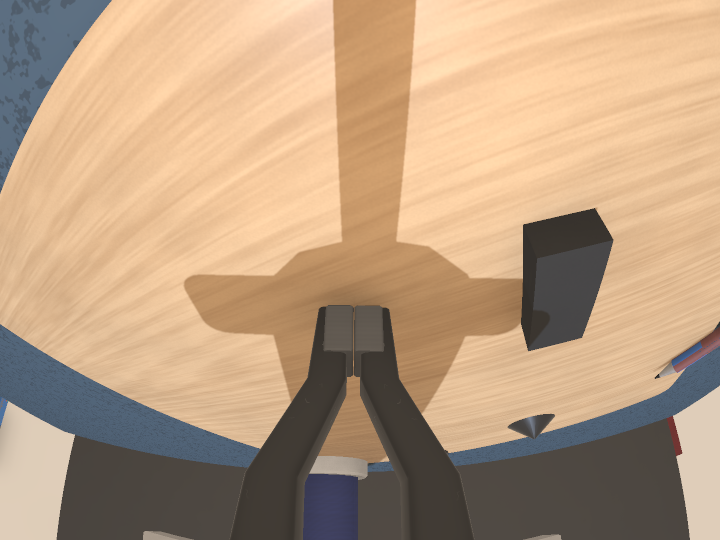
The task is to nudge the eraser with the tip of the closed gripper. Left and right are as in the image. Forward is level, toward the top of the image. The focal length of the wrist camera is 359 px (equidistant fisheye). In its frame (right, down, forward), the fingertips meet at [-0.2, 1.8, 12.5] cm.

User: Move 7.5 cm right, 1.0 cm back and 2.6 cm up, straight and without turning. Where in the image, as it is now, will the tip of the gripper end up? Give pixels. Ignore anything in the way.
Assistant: [555, 389]

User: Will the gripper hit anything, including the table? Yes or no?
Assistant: No
